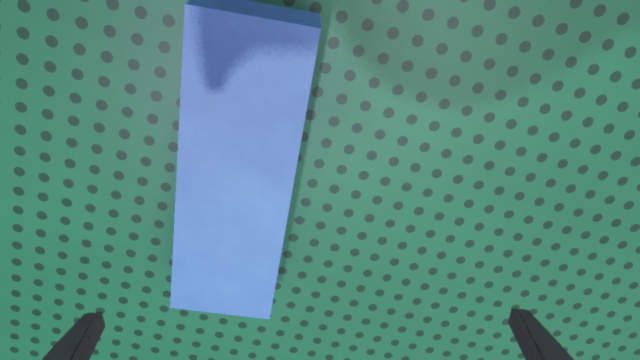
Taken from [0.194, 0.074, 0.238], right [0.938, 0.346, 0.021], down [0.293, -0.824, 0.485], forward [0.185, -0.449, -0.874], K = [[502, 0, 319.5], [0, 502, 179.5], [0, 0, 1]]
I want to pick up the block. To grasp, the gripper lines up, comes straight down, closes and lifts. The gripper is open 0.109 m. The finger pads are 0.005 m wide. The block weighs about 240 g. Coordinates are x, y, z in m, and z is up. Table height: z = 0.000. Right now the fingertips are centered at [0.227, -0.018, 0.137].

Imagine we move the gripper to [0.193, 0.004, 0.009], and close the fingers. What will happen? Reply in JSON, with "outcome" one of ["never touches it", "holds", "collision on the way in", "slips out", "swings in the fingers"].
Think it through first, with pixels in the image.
Open fingertips: [134, 63] and [371, 64]
Their height above the table: 0.009 m
Way in: clear.
The fingers overlap it by 0.022 m from their tips.
Width at the pads: 0.055 m
Once gripped, the pads press on it about 10° from head-on.
Weight: about 240 g
Center of mass: [238, 173], 0.055 m horizontally from the middle of where it's gripped
The pads can hold that.
Answer: {"outcome": "holds"}
